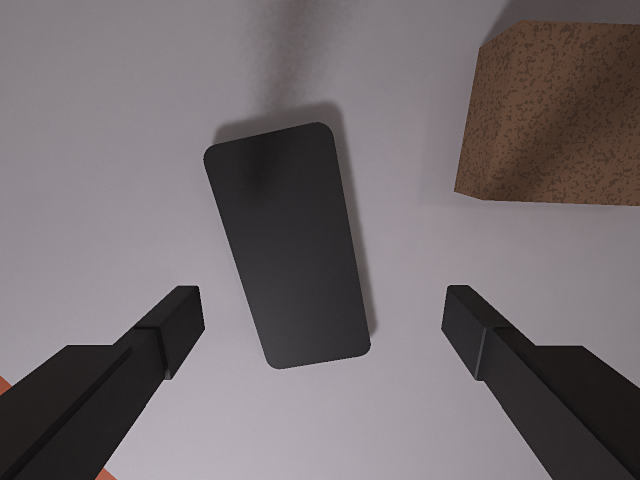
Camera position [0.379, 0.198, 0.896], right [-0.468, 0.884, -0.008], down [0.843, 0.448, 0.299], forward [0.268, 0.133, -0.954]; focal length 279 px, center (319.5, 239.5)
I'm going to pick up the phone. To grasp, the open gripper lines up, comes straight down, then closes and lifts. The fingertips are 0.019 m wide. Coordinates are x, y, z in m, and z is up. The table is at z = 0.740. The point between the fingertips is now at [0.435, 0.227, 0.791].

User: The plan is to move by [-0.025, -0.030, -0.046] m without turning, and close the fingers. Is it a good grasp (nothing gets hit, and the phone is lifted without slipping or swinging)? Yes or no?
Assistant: Yes
